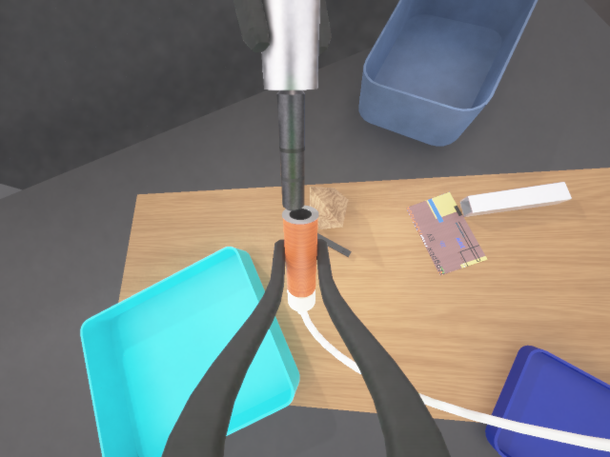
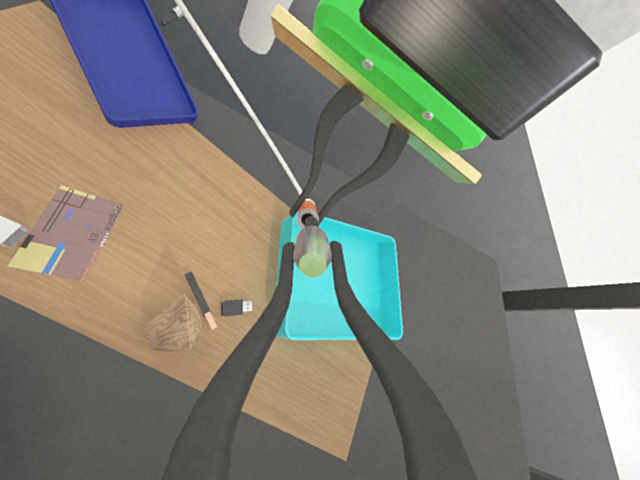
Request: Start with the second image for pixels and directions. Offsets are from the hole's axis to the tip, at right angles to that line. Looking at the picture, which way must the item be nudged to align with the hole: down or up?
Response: Up
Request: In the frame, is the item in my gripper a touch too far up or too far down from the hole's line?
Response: down
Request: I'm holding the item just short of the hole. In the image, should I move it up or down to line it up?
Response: up
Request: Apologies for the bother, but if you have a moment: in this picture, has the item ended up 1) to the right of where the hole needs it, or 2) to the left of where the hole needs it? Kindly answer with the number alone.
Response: 1
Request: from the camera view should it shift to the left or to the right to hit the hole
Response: to the left
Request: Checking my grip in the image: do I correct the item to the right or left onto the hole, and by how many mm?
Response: Left, 1.9 mm
